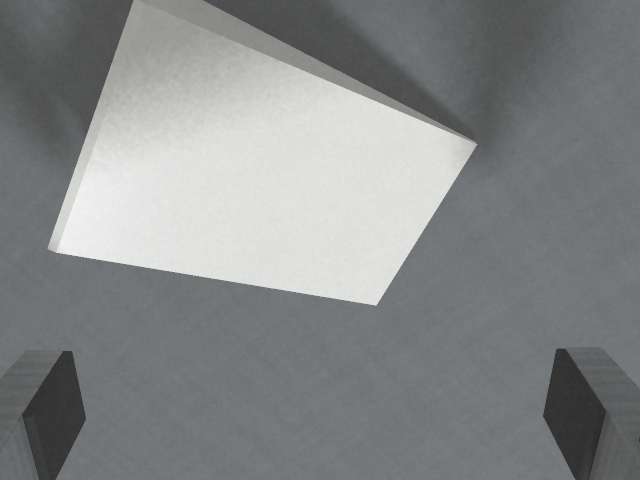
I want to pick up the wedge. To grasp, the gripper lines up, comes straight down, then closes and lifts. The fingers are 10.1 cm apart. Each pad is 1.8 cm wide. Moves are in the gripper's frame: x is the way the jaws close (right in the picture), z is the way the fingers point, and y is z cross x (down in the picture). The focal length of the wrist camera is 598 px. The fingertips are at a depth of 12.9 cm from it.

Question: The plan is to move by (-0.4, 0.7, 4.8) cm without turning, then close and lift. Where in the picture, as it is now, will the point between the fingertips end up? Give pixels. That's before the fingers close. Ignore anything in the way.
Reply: (301, 301)

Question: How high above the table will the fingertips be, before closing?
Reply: 0.7 cm

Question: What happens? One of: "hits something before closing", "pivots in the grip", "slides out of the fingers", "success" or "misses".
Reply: slides out of the fingers

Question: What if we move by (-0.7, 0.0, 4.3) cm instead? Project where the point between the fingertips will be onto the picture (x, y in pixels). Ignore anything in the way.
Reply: (289, 285)

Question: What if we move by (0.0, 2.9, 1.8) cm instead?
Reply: (315, 430)

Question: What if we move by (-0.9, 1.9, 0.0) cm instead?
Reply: (275, 449)

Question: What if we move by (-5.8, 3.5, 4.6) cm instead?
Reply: (126, 382)
